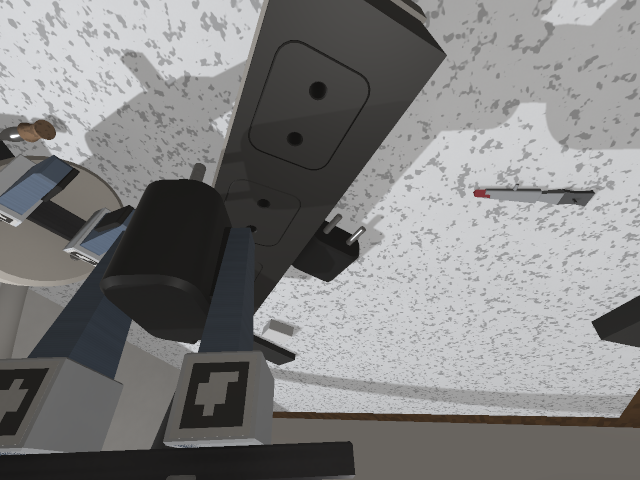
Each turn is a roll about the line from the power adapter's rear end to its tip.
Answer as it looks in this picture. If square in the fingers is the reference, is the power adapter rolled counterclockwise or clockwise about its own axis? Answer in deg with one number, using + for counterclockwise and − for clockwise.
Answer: 0.0
